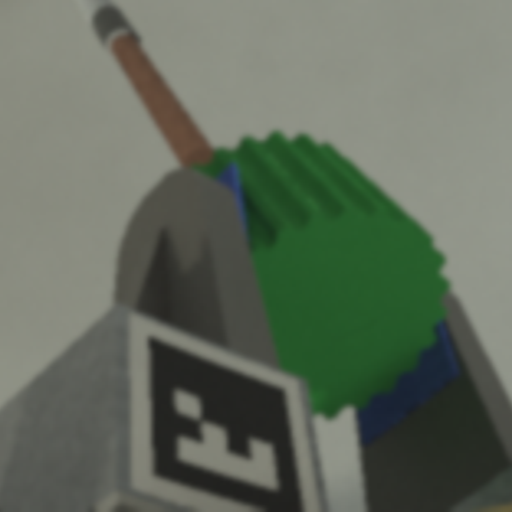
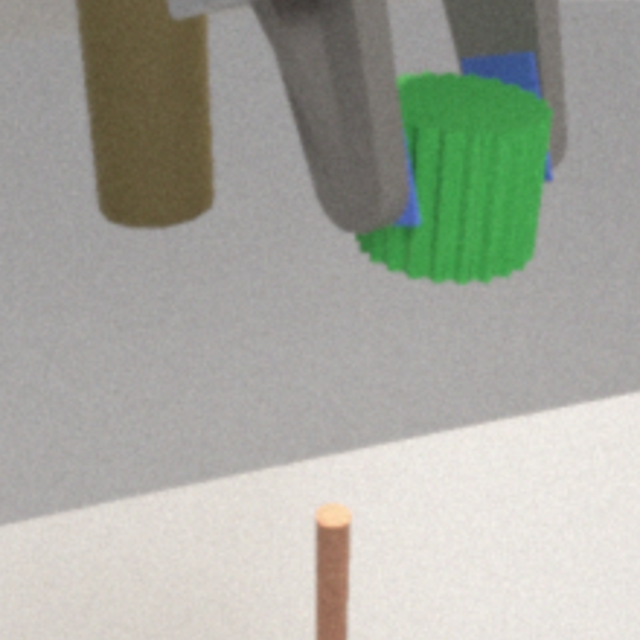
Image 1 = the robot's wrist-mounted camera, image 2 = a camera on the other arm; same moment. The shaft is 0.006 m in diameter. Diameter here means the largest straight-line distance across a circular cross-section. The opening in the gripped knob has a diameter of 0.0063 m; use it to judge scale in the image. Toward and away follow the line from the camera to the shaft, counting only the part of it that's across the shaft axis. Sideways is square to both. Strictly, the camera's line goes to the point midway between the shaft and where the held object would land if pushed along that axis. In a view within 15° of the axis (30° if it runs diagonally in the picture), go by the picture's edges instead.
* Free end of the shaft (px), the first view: (202, 164)
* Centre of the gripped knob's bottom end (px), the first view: (263, 231)
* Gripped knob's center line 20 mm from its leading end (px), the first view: (329, 317)
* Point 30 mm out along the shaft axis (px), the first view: (259, 248)
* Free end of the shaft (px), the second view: (333, 515)
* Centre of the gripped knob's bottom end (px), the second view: (445, 240)
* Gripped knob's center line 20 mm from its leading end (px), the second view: (455, 107)
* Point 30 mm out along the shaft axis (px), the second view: (336, 365)
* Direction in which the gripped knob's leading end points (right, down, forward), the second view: [-0.02, 0.75, 0.67]
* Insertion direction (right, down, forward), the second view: [-0.01, 0.75, 0.66]
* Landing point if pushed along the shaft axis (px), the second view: (421, 508)
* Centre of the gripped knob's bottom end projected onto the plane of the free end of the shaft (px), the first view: (163, 89)

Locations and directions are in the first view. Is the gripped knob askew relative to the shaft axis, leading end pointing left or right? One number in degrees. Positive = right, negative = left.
-1

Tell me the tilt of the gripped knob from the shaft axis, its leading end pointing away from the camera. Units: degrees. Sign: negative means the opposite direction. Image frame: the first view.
0

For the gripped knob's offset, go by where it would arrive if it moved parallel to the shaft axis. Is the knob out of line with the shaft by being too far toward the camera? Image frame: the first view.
Yes

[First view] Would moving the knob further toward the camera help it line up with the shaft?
No
